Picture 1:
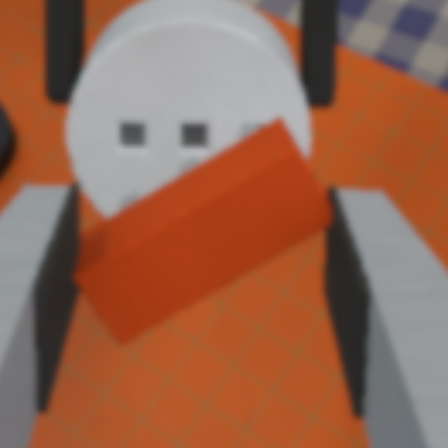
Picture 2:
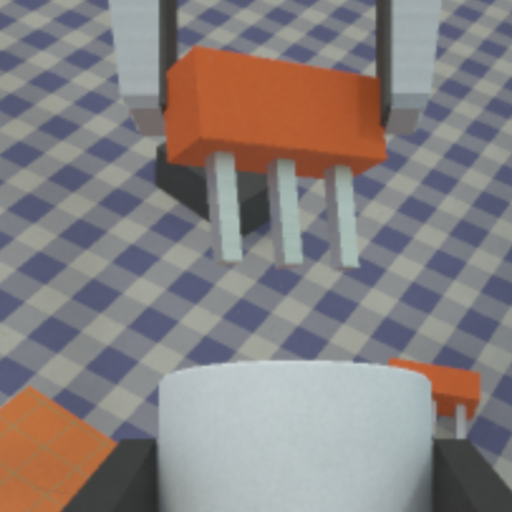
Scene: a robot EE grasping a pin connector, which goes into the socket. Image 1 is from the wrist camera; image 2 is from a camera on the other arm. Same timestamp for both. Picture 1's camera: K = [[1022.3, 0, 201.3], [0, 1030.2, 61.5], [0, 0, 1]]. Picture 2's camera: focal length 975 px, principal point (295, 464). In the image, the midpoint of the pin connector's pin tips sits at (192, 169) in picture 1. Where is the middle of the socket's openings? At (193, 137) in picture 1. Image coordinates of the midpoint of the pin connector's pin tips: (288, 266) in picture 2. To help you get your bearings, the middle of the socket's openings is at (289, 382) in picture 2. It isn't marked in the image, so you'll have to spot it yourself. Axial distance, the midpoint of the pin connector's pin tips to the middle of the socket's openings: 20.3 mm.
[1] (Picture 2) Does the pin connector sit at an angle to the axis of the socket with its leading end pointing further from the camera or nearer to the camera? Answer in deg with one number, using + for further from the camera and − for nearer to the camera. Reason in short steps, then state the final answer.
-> Leading end at (288, 266)
30 mm back along its center line: (274, 95)
If it were straight, that would be at (288, 99)
The difference has a component of 4.1 px nearer to the camera
At about 2.5 px/mm, that's 4.1 / 2.5 = 1.6 mm
Its rear end leans asin(1.6 / 30) = 3° that way, so its leading end points further from the camera
Answer: +3
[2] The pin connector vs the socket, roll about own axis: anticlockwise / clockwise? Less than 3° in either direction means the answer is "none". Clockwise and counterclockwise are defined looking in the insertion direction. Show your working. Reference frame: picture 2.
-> Across its leading end, its midline runs from (218, 262) to (353, 269)
Matched to the socket, that would run from (210, 272) to (367, 259)
So it's rolled about 31° anticlockwise
Answer: Anticlockwise
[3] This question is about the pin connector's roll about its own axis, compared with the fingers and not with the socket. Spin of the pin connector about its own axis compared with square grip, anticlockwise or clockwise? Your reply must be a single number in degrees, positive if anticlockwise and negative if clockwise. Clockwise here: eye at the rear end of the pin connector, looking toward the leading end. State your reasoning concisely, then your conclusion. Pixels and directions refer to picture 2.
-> Across its leading end, its midline runs from (218, 262) to (353, 269)
Square in the fingers, that would run from (210, 272) to (367, 259)
So it's rolled about 31° anticlockwise
Answer: +31
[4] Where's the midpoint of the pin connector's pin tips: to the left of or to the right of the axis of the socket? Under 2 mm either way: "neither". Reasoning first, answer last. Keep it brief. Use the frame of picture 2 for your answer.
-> Leading end at (288, 266), socket at (289, 382)
Gap along the axis ≈ 20.3 mm
Pushed straight in, it lands at (288, 381)
Its miss has a component of 0.5 px to the left
Scale that way ≈ 5.72 px/mm
Offset = 0.5 / 5.72 = 0.1 mm
Answer: neither
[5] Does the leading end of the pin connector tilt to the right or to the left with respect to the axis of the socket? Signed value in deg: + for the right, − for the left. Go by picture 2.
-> +5
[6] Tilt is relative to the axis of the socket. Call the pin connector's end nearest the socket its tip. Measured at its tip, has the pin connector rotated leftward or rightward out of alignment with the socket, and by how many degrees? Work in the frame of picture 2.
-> Rightward, 5°
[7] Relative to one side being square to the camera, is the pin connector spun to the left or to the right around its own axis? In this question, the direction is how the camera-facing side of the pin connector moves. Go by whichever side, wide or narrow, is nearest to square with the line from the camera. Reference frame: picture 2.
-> Right
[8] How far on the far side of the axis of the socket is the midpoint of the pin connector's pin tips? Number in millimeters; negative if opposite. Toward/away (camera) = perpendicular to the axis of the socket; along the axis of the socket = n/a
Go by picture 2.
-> -2.0
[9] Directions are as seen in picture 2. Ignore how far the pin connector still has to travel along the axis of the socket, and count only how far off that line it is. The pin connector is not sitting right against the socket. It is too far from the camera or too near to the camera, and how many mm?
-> Too near to the camera, by 2.0 mm.
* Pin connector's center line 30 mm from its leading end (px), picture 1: (204, 239)
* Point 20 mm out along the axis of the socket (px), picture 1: (191, 179)
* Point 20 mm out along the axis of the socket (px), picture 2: (289, 270)
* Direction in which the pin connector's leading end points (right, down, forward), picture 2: [0.08, 1.00, -0.01]
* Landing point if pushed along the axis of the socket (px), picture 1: (194, 128)
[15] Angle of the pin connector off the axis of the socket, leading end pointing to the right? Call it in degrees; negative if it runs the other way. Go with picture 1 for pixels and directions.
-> -5
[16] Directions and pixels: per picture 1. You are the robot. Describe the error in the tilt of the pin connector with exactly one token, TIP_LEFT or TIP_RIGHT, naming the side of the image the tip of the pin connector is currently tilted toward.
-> TIP_LEFT
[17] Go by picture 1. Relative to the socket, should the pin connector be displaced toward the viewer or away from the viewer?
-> Away from the viewer
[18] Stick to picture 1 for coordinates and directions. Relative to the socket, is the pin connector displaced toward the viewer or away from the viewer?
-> Toward the viewer
